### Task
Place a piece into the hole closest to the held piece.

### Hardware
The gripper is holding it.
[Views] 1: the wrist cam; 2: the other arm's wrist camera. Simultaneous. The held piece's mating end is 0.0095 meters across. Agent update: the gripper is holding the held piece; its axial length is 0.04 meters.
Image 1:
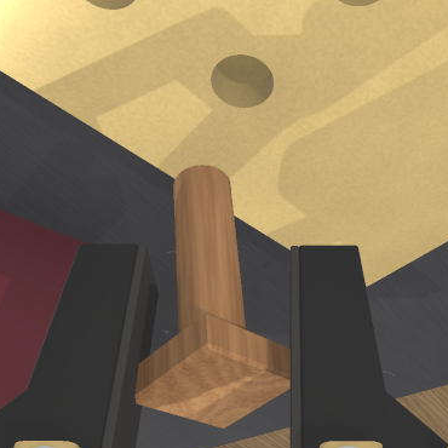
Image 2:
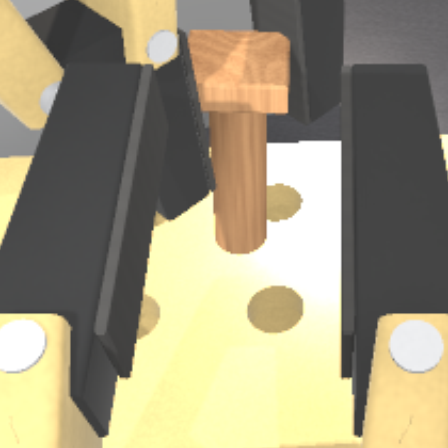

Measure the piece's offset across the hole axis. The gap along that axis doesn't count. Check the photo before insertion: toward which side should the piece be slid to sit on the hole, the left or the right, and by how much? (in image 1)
The right, 6 mm
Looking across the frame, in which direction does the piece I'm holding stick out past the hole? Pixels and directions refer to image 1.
To the left.
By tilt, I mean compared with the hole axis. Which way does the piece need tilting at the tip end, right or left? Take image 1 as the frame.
Right
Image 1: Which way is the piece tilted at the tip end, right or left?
Left
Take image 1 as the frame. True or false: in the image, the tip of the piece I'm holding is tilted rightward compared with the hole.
False
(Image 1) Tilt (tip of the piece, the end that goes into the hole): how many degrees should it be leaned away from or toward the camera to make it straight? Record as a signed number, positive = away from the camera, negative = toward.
-2°
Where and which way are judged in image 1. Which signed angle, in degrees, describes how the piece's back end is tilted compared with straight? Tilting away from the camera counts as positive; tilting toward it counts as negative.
-2°
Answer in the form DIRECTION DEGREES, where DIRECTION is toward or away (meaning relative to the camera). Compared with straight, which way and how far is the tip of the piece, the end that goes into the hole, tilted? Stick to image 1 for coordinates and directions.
away 2
